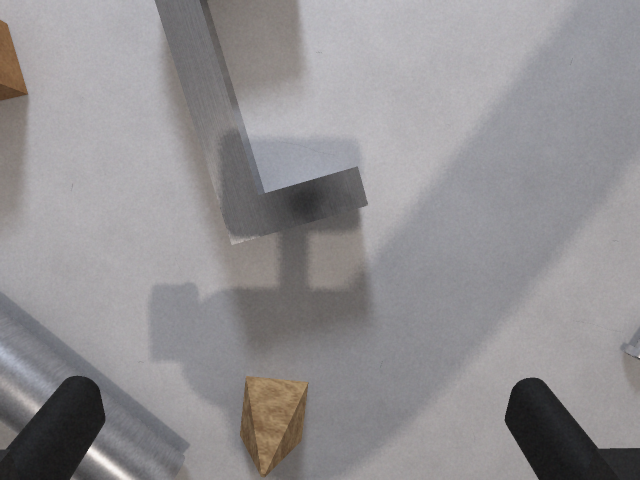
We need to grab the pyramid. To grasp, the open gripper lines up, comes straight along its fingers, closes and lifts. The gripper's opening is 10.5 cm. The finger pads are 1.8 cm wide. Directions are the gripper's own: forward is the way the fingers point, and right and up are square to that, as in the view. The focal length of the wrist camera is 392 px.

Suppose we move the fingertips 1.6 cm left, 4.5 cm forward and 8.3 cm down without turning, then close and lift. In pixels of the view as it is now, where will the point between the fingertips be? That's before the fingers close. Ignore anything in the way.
(268, 473)

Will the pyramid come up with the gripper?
Yes.
